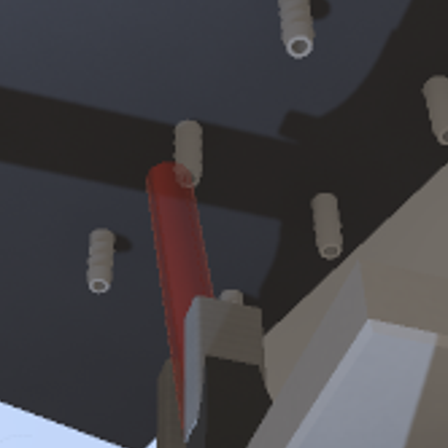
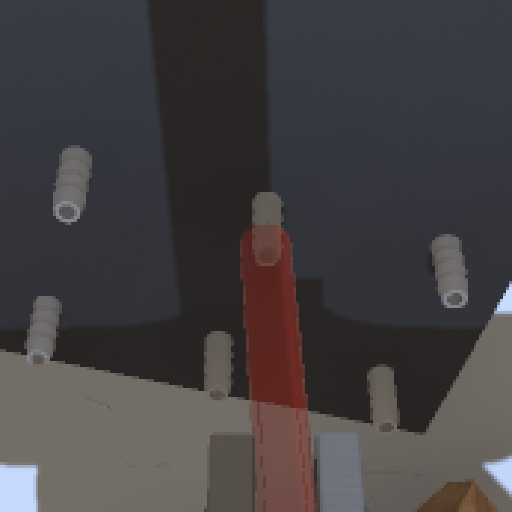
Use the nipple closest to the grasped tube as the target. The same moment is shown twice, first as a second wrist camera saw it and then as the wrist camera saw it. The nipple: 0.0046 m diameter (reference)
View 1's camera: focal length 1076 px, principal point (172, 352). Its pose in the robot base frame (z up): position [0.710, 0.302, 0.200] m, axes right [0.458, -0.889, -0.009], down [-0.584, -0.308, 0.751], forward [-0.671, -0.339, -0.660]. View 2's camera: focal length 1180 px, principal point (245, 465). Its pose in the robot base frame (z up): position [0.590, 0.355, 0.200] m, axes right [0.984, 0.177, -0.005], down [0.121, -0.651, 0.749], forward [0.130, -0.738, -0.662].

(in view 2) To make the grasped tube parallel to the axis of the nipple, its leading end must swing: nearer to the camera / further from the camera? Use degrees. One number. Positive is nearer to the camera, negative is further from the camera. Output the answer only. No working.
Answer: -6
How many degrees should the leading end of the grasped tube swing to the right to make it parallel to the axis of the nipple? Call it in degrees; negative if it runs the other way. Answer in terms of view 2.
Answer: 3
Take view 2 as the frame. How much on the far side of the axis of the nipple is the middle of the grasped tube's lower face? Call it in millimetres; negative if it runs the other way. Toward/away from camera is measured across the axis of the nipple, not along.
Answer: -3.2
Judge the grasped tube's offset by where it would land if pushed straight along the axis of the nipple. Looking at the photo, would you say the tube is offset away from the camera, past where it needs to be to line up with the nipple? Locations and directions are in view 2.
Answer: No
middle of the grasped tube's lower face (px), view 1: (168, 178)
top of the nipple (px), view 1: (188, 179)
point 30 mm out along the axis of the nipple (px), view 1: (188, 315)
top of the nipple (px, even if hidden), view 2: (267, 257)
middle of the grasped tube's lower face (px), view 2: (265, 241)
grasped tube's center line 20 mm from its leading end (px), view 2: (273, 348)
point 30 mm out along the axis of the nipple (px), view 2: (269, 407)
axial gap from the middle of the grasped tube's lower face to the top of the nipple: 0.5 mm
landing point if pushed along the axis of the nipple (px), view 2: (264, 239)
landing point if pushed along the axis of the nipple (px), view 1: (168, 176)
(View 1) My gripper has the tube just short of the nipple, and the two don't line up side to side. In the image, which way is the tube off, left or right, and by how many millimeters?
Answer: Left, 3.2 mm
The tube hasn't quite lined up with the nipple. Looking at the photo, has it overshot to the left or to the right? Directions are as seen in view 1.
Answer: It has overshot to the left.
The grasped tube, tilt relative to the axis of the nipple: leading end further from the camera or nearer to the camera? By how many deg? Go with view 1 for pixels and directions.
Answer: 1° further
